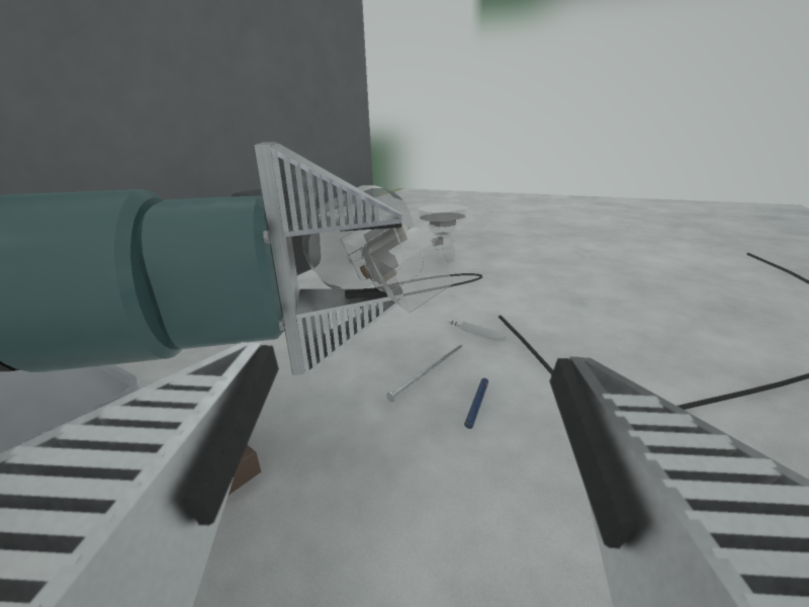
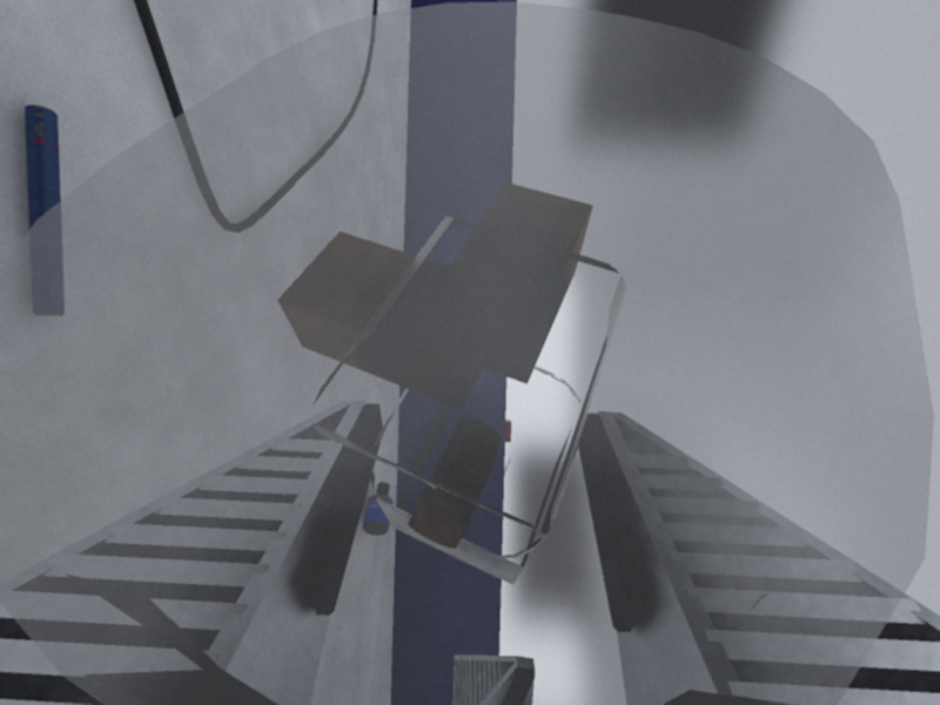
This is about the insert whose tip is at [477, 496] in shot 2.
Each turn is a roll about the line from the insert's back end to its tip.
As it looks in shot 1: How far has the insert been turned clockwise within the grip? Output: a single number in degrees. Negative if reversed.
-21.0
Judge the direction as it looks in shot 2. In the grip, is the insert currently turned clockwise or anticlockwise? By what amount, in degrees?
Clockwise, 21.0°
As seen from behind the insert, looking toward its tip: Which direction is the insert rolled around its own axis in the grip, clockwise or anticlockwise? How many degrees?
Clockwise, 21.0°
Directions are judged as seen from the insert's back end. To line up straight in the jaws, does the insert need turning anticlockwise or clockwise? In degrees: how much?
Anticlockwise, 21.0°
